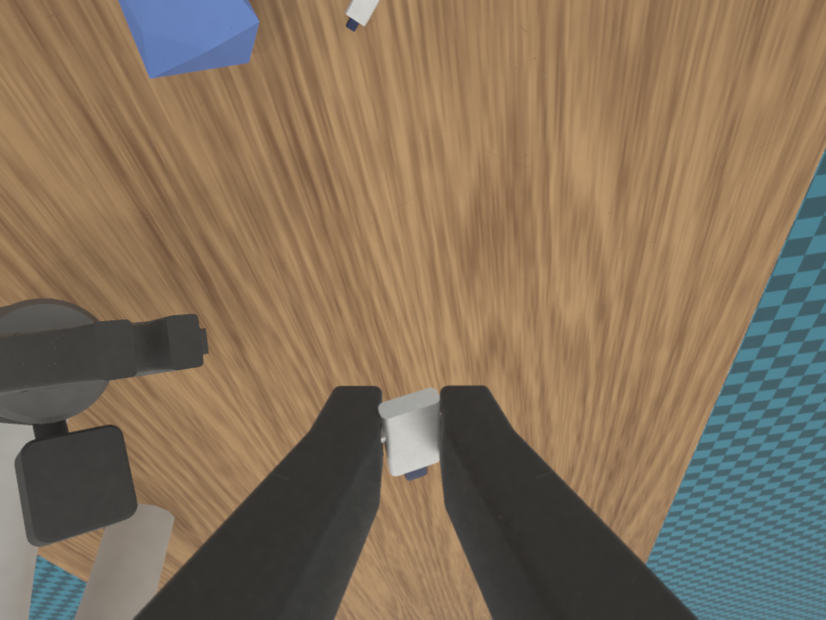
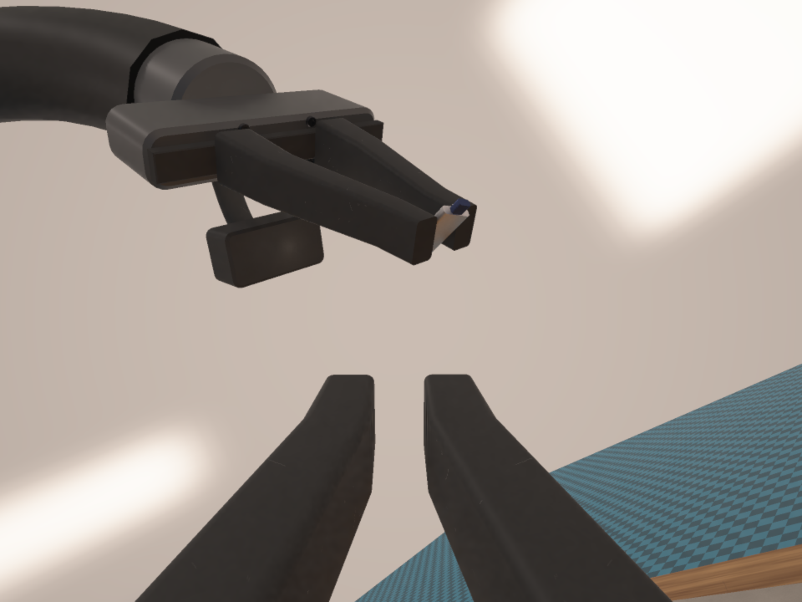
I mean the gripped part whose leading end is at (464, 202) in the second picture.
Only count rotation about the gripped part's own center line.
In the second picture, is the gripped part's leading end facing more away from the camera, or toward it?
toward
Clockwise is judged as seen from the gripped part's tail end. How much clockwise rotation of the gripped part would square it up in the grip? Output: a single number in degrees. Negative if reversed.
+19
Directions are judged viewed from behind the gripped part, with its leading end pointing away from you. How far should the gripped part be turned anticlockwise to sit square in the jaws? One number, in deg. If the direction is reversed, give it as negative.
-19
